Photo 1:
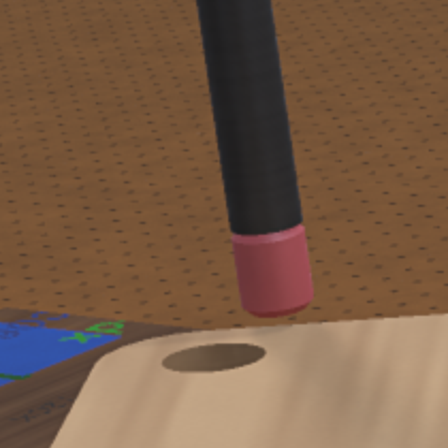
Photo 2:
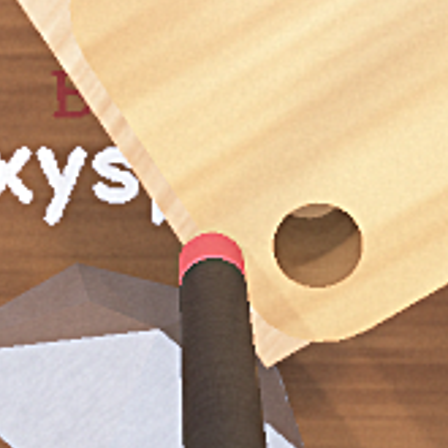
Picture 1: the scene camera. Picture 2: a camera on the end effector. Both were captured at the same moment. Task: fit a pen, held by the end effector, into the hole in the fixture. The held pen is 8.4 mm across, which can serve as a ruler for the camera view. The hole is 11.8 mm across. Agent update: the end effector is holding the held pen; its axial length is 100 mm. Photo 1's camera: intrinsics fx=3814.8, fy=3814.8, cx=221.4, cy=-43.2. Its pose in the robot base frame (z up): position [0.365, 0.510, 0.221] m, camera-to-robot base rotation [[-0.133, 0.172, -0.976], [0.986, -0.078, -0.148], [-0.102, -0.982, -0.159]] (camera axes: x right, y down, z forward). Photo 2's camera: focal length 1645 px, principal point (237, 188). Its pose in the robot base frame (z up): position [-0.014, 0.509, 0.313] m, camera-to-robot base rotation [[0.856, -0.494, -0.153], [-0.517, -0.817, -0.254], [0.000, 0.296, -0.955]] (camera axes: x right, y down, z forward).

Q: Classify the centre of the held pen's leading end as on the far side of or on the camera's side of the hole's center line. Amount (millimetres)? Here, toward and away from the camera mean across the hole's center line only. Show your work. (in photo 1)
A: Photo 1: leading end at (278, 309), hole at (213, 357)
Photo 2: leading end at (211, 260), hole at (317, 245)
Let g be the gap along the axis, d the offset away from photo 1's camera, and s the offset to the right in photo 1
s ≈ 7.9 mm
In photo 1 it looks 4.7 mm out along the axis: 0.97 g + 0.26 d = 4.7
In photo 2 it looks -14.0 mm across the axis (right is positive): -0.85 d - 0.52 s = -14.0
Solving: g = 1.7 mm, d = 11.6 mm
Answer: 11.6 mm to the far side
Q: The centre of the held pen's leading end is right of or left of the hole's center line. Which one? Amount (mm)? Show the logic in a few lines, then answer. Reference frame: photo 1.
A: Leading end at (278, 309), hole at (213, 357)
Gap along the axis ≈ 1.7 mm
Pushed straight in, it lands at (280, 324)
Its miss has a component of 69.8 px right
Scale that way ≈ 8.86 px/mm
Offset = 69.8 / 8.86 = 7.9 mm
Answer: 7.9 mm right
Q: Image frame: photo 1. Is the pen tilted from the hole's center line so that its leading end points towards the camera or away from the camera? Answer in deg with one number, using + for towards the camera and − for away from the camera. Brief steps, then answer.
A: Leading end at (278, 309)
30 mm back along its center line: (241, 55)
If it were straight, that would be at (252, 52)
The difference has a component of 0.9 px towards the camera
At about 1.64 px/mm, that's 0.9 / 1.64 = 0.5 mm
Its back end leans asin(0.5 / 30) = 1° that way, so its leading end points away from the camera
Answer: -1
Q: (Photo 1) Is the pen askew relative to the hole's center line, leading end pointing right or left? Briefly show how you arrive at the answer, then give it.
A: Leading end at (278, 309)
30 mm back along its center line: (241, 55)
If it were straight, that would be at (252, 52)
The difference has a component of 11.1 px left
At about 8.85 px/mm, that's 11.1 / 8.85 = 1.3 mm
Its back end leans asin(1.3 / 30) = 2° that way, so its leading end points right
Answer: Right
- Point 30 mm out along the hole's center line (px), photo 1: (185, 94)
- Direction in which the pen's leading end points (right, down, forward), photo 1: [0.14, 0.97, 0.18]
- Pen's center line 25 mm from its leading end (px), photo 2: (216, 337)
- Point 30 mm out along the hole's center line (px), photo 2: (330, 333)
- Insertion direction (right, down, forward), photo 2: [0.00, -0.30, 0.96]
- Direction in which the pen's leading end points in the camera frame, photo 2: [-0.04, -0.32, 0.95]
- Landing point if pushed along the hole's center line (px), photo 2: (211, 255)
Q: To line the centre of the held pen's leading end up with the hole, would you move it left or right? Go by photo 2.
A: Right
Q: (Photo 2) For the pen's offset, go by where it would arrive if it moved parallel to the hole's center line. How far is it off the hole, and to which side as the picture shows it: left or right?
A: 14.0 mm to the left
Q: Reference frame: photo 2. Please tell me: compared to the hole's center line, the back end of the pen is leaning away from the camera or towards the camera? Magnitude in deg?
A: 1 deg away
